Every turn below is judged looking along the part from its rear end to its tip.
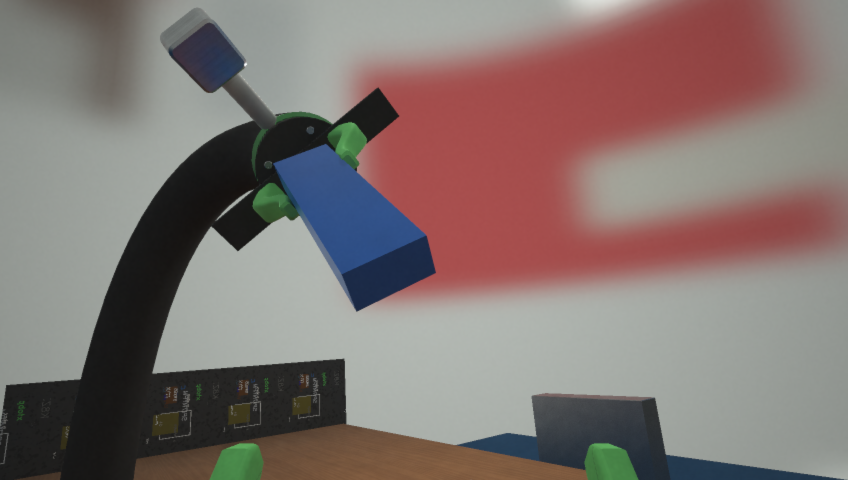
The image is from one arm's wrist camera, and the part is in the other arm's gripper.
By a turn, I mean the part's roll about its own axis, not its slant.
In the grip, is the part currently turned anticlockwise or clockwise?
anticlockwise

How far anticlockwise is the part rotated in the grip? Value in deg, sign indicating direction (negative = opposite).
20
